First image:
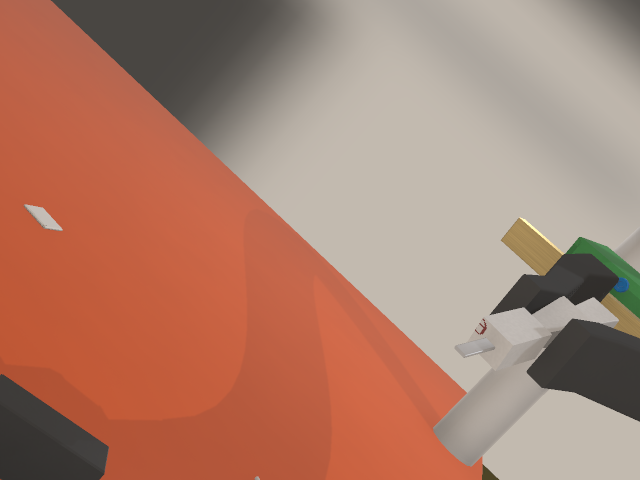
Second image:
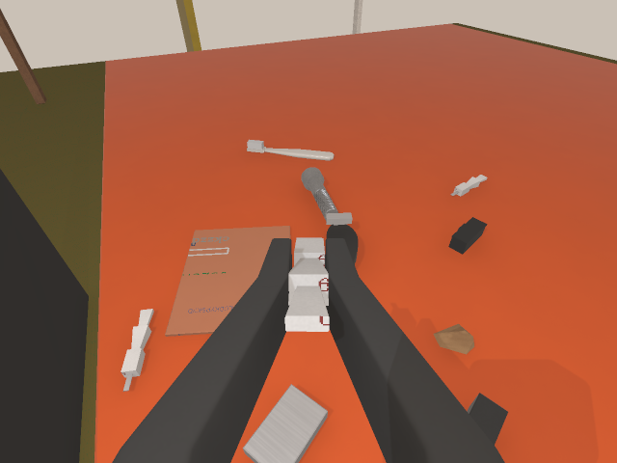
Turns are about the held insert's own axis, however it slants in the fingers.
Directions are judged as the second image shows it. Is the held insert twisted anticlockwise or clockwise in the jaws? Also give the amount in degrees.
0°

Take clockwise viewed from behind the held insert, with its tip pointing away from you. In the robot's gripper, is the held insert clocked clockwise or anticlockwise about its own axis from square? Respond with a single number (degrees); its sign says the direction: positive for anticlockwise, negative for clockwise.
0
